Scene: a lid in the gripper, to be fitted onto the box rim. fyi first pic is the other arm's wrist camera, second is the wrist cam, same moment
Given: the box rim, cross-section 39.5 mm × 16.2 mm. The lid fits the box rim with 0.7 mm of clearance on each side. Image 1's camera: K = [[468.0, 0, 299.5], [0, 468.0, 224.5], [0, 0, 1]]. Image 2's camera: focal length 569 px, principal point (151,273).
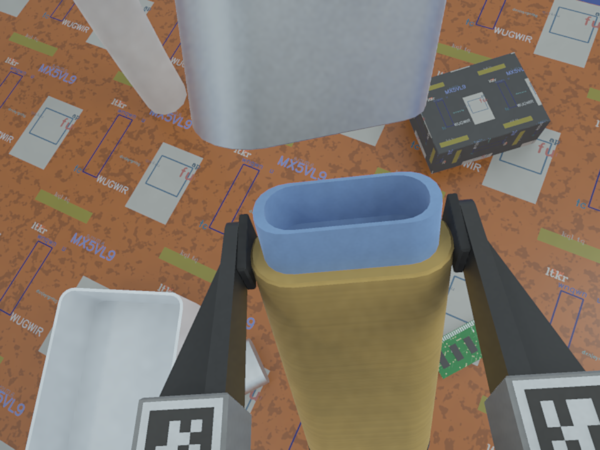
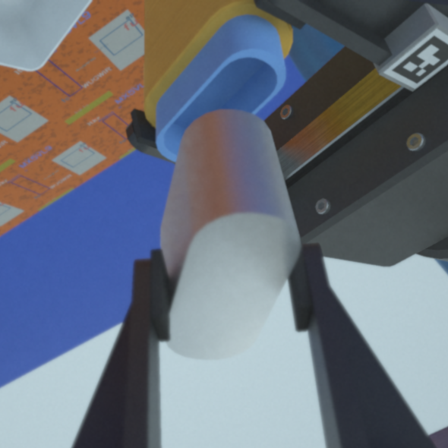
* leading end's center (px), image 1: (313,110)
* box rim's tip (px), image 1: (345,201)
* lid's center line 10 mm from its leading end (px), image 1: (315,53)
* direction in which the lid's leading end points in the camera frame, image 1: [-0.02, 0.78, 0.62]
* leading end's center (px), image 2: (212,191)
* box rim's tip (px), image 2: (217,112)
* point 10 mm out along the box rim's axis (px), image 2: (219,142)
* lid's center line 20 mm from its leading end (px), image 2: (220,253)
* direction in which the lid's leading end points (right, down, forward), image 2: [-0.02, -0.74, 0.68]
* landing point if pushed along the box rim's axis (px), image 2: (206,123)
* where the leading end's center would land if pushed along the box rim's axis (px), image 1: (325,203)
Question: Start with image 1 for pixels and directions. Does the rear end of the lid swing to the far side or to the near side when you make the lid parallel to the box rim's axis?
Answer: near side
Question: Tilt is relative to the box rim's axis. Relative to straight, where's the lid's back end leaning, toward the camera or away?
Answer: It's leaning away from the camera.
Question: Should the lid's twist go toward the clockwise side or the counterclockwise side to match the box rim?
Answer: clockwise
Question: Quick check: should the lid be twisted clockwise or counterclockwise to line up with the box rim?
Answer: clockwise
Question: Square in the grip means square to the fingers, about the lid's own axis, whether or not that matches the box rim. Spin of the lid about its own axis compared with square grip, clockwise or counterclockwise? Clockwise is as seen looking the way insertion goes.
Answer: clockwise
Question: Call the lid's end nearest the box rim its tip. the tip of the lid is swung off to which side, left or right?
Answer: left
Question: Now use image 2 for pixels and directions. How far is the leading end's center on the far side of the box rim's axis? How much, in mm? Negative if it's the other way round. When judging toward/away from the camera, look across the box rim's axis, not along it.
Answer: 3
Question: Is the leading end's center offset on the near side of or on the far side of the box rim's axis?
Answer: far side
